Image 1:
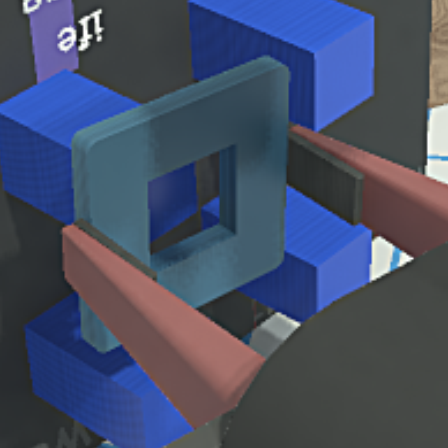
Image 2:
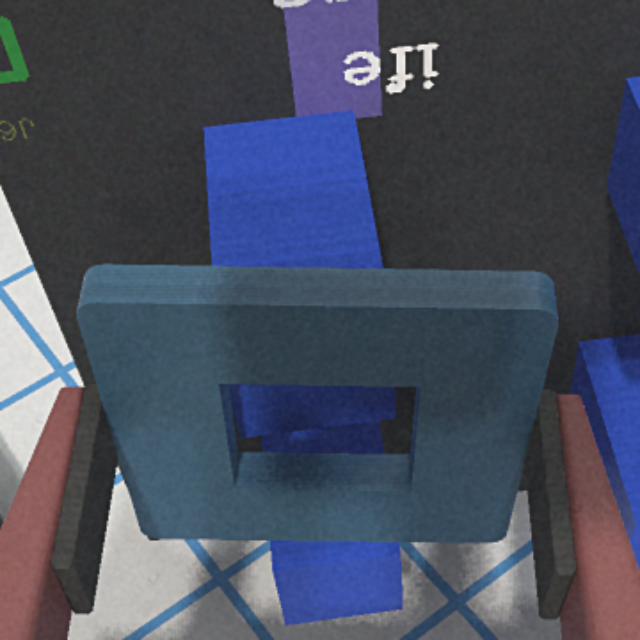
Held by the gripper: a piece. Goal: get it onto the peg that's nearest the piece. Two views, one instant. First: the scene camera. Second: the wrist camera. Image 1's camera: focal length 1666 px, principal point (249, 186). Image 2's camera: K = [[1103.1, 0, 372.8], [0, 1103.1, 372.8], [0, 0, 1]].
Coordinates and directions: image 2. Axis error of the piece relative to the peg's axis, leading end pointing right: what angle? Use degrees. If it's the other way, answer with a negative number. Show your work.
Leading end at (322, 403)
10 mm back along its center line: (320, 475)
If it were straight, that would be at (332, 474)
The difference has a component of 11.6 px left
At about 8.79 px/mm, that's 11.6 / 8.79 = 1.3 mm
Its back end leans asin(1.3 / 10) = 7° that way, so its leading end points right
Answer: 7

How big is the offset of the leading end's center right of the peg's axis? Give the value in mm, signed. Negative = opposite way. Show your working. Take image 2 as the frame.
Leading end at (322, 403), peg at (311, 381)
Gap along the axis ≈ 3.4 mm
Pushed straight on, it lands at (320, 380)
Its miss has a component of 8.2 px right
Scale that way ≈ 8.27 px/mm
Offset = 8.2 / 8.27 = 1.0 mm
Answer: 1.0

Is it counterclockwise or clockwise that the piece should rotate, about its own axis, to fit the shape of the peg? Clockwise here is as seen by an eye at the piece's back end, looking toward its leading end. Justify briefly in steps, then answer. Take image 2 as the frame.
Across its leading end, its midline runs from (119, 400) to (525, 406)
Matched to the peg, that would run from (121, 407) to (526, 399)
So it's rolled about 3° clockwise
Answer: Counterclockwise

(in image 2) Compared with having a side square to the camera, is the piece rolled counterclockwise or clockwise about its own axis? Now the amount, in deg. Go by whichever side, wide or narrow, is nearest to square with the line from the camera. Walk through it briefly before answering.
Across its leading end, its midline runs from (119, 400) to (525, 406)
Square to the camera, that would run from (118, 396) to (524, 410)
So it's rolled about 2° counterclockwise
Answer: 2 degrees counterclockwise
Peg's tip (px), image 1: (160, 193)
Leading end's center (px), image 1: (176, 197)
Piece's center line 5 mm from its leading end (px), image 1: (192, 208)
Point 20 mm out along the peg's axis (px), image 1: (235, 231)
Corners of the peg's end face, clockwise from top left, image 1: (119, 174), (192, 129), (197, 211), (127, 257)
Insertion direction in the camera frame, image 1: [-0.75, -0.37, 0.56]
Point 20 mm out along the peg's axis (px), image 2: (329, 525)
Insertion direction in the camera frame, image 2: [-0.13, -0.79, 0.60]
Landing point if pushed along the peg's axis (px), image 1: (163, 191)
